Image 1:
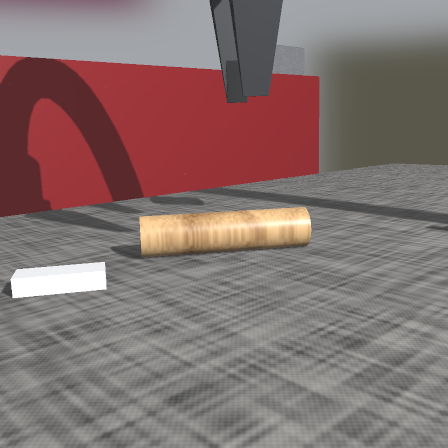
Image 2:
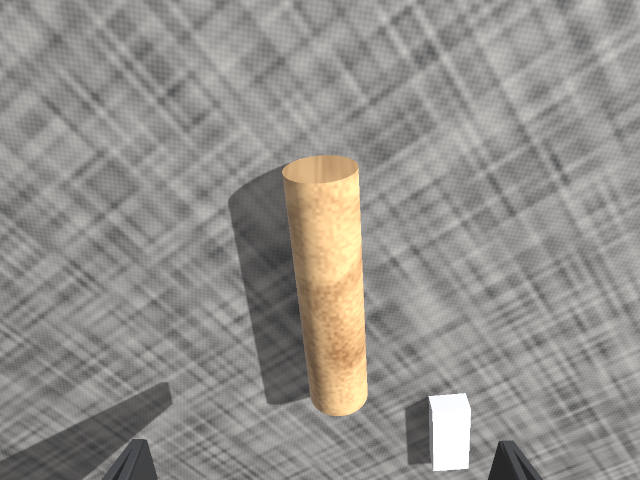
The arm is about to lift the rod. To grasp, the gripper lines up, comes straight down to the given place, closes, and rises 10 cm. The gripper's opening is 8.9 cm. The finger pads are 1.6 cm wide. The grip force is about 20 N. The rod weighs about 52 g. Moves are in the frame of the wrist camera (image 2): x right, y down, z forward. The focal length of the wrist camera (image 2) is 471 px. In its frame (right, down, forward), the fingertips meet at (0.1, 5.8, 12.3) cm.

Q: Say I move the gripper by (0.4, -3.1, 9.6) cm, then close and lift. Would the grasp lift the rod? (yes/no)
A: yes

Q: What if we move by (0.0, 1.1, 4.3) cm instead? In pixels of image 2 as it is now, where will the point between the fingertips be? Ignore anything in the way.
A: (321, 434)

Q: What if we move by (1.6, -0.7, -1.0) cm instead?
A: (389, 451)

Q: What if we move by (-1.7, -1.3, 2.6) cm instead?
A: (268, 379)

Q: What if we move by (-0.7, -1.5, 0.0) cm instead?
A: (296, 404)

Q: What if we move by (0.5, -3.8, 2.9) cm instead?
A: (337, 301)

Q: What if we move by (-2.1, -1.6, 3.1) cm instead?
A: (256, 368)

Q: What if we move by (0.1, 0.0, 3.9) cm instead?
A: (324, 406)
